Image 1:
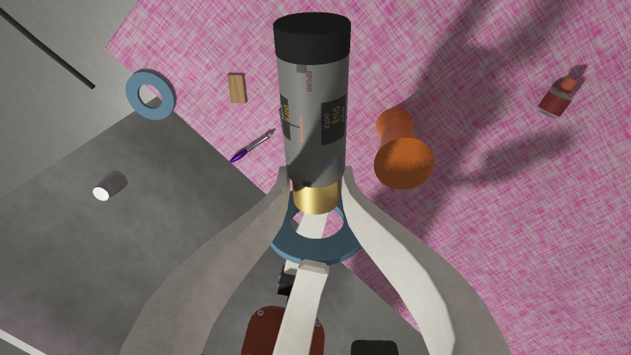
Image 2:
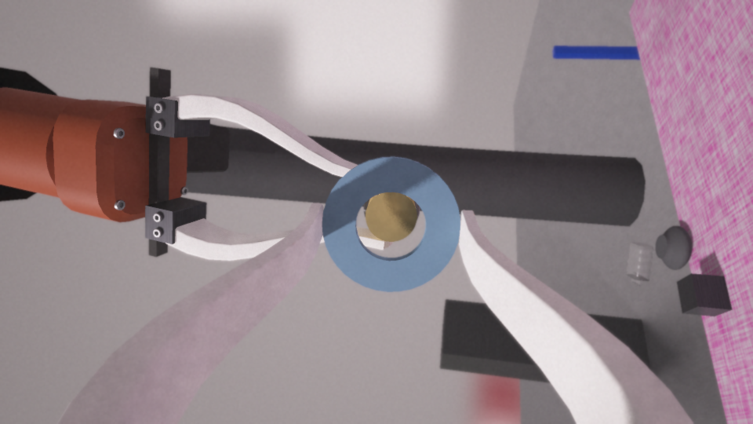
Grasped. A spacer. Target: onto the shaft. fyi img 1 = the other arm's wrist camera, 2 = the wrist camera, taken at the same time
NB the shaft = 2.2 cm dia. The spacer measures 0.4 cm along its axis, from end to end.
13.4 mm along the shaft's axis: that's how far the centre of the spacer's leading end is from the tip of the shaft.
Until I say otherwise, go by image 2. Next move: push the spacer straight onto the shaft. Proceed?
Yes. It's lined up and straight, so slide it straight on.
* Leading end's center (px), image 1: (316, 218)
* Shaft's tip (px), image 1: (316, 198)
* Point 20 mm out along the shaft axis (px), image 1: (317, 227)
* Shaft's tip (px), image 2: (391, 216)
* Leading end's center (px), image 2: (390, 224)
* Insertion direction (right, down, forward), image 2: [0.05, -0.21, 0.98]
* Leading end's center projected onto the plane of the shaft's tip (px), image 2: (391, 216)
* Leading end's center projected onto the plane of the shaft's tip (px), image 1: (316, 198)
